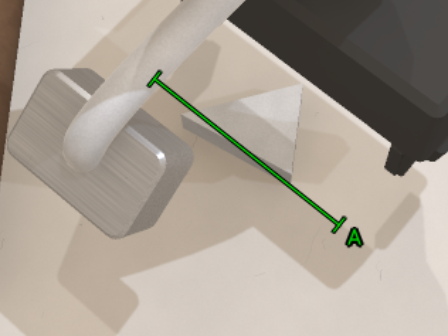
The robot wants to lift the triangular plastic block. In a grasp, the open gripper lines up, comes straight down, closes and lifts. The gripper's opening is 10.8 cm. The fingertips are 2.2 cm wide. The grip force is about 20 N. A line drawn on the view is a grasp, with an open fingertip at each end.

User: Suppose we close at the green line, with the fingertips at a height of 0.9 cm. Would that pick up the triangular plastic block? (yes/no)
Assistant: yes
